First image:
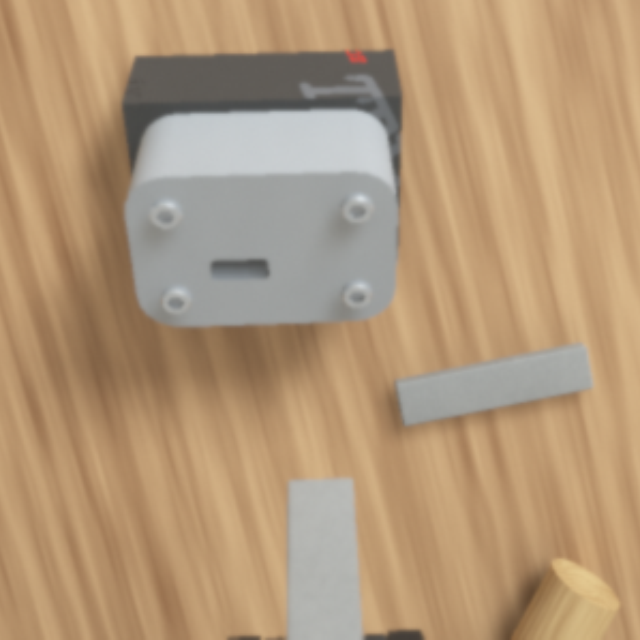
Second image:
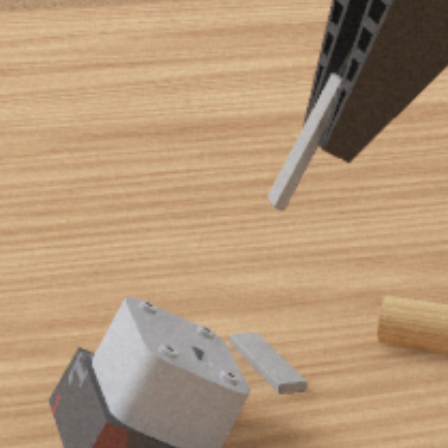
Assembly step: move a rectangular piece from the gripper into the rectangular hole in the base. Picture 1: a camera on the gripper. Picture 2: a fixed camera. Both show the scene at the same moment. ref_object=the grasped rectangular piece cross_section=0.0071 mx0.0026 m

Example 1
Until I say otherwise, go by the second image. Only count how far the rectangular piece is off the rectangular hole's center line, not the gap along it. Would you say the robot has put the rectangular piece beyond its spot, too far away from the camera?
Yes
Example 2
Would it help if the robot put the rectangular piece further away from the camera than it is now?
No
